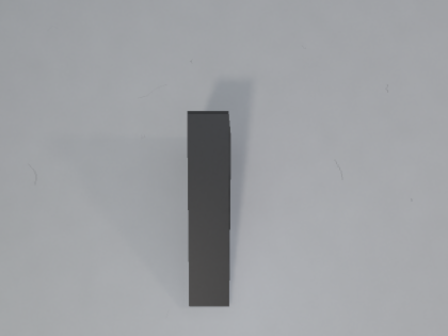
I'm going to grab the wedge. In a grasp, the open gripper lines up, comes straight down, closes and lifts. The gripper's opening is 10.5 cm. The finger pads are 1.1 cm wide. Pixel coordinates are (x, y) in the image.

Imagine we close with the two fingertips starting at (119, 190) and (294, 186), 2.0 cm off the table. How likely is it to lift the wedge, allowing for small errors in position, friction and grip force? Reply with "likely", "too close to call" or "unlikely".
likely
